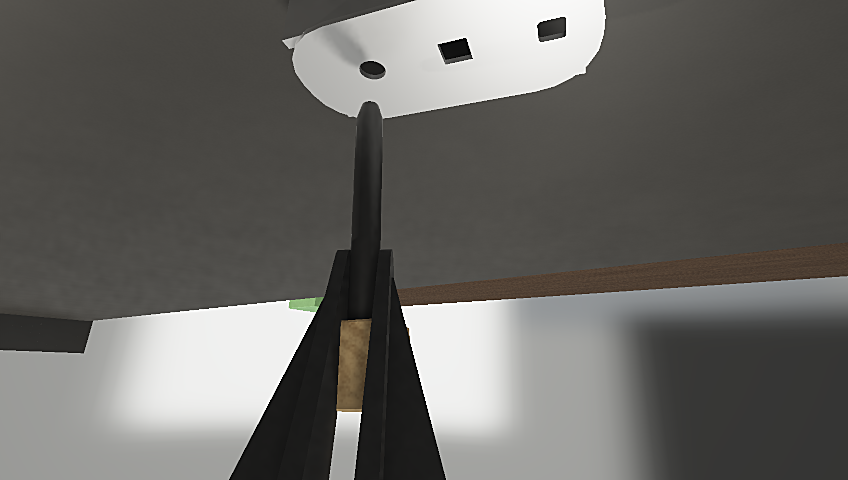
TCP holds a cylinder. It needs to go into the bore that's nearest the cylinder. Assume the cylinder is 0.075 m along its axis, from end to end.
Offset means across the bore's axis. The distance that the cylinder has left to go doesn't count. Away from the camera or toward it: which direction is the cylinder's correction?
Toward the camera.
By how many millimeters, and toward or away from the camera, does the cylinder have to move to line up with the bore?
1.7 mm toward the camera.
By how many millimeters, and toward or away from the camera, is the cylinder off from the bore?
1.7 mm away from the camera.
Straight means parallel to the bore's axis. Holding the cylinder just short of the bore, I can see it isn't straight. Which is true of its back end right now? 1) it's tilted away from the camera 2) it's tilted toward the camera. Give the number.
2
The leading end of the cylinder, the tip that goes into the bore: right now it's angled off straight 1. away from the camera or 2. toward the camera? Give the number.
1
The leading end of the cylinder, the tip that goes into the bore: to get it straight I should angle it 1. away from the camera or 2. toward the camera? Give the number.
2
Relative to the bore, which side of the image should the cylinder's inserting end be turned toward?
Right
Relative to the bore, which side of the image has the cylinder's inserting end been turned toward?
Left
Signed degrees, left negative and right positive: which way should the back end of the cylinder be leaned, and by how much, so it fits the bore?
-3°
